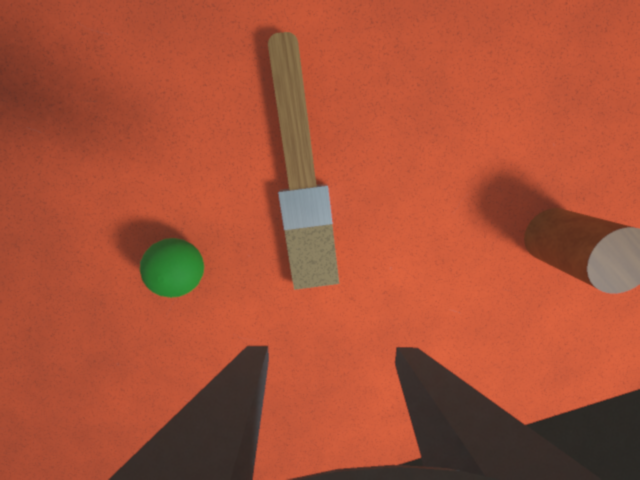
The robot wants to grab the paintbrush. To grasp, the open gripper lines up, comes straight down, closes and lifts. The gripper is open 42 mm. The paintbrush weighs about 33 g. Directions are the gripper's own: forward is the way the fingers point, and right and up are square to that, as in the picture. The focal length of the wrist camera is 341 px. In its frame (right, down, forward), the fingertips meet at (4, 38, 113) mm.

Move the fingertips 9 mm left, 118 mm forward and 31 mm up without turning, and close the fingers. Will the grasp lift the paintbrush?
No
